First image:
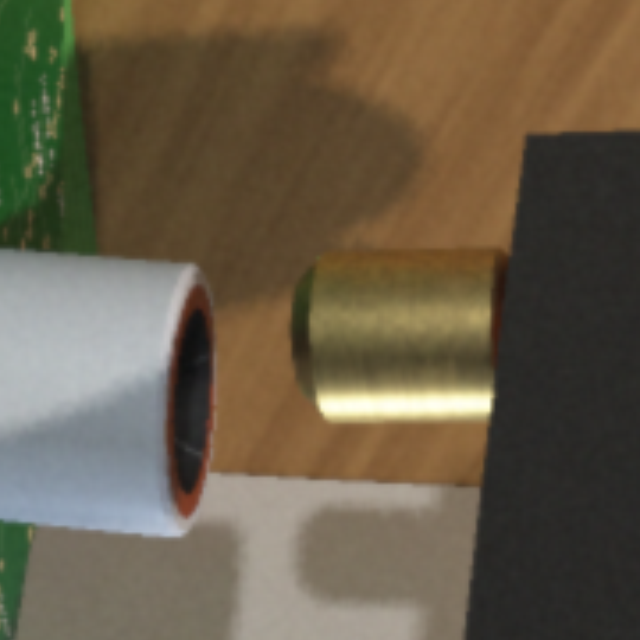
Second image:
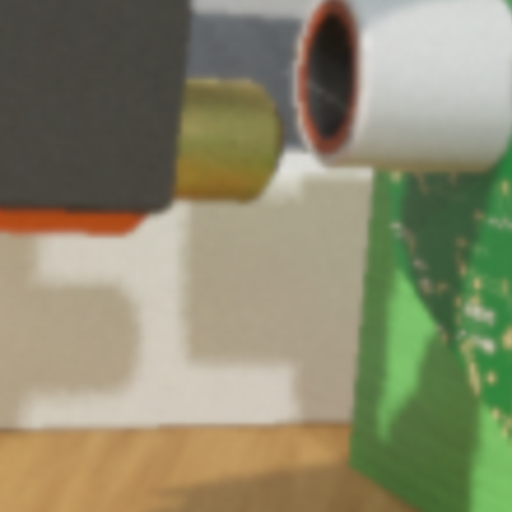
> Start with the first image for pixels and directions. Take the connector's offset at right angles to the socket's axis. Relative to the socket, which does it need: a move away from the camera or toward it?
toward

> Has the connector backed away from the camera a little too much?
Yes

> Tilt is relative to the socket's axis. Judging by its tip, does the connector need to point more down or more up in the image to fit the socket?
up

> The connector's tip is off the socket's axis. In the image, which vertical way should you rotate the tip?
Up

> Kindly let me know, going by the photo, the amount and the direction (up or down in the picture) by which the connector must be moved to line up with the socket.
Down, 4 mm

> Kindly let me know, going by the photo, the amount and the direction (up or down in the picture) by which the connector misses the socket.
Up, 4 mm

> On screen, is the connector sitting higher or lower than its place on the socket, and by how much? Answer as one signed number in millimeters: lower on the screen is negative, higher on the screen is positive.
+4 mm

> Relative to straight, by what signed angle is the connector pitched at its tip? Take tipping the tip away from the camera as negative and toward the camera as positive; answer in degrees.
-6°

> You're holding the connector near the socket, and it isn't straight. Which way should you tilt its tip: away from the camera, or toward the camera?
toward
